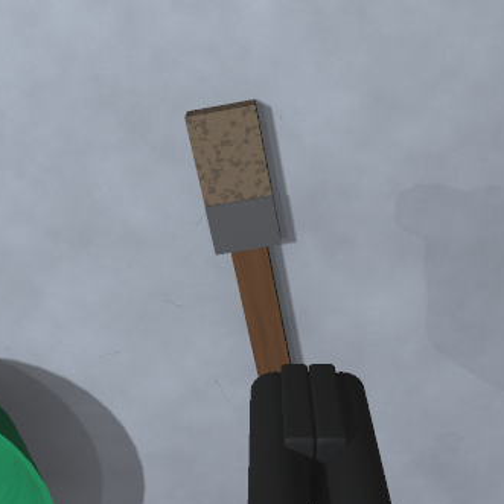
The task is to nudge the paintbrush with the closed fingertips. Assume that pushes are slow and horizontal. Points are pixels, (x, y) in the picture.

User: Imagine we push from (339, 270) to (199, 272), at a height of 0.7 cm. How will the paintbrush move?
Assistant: It slides, and turns clockwise by about 35° (seen from above).

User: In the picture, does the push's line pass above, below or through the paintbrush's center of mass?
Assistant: Below it

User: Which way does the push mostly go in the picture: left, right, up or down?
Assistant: left
